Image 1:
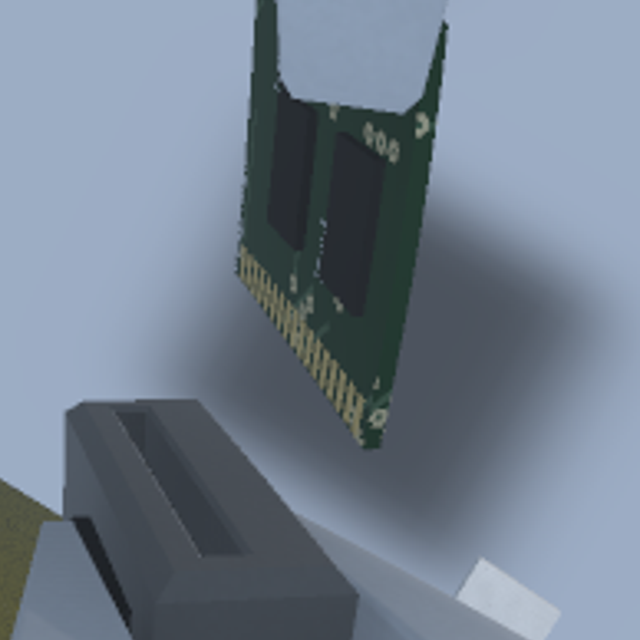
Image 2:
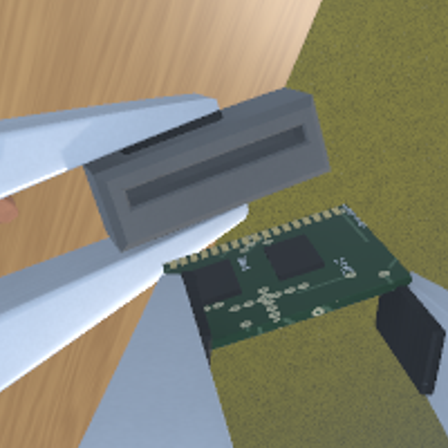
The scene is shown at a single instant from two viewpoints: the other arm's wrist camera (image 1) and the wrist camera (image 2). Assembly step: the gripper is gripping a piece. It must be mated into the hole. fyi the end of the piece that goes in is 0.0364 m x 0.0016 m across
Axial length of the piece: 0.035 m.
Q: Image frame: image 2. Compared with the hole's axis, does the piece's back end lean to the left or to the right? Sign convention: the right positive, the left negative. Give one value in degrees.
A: -11.2

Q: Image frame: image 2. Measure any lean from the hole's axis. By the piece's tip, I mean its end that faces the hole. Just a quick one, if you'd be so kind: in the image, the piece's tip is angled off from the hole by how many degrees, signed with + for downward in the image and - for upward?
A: -3.3°

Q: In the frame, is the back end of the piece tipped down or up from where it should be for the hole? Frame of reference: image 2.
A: down

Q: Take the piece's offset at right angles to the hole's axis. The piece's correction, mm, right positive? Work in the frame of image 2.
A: -3.5 mm

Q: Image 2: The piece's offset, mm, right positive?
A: 3.5 mm

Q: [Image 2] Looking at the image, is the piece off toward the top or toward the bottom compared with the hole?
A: It's off toward the bottom of the image.

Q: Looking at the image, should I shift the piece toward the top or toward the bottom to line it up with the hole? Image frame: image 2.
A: Shift it toward the top of the image.

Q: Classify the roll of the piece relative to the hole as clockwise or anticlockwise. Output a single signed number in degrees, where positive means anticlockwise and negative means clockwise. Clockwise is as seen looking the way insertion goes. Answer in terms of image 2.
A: +1.0

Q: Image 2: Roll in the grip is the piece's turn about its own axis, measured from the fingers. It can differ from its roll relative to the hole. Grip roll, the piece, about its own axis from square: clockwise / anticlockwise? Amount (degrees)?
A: Anticlockwise, 19.0 degrees

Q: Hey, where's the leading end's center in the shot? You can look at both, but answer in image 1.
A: (298, 349)

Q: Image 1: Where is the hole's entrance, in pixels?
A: (170, 468)

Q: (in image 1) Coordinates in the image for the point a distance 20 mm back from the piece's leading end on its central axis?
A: (323, 144)

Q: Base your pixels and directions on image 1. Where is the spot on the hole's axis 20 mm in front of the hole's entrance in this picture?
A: (179, 260)

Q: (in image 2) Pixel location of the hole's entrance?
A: (219, 165)

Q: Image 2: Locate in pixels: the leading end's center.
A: (255, 236)

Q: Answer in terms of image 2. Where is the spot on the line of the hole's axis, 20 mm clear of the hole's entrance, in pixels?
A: (258, 188)

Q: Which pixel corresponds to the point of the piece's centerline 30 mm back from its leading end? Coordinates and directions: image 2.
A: (291, 304)

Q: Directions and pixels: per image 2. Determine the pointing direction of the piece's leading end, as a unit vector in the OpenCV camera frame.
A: [-0.01, -0.41, 0.91]

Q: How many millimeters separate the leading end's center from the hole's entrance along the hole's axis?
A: 11.8 mm

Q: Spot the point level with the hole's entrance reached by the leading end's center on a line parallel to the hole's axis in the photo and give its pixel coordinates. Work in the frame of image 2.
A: (233, 220)

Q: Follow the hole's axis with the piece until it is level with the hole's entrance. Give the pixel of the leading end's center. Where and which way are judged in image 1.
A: (288, 466)

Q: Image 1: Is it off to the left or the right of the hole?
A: right

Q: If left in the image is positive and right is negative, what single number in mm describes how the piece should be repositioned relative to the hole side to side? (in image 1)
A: +11.4 mm
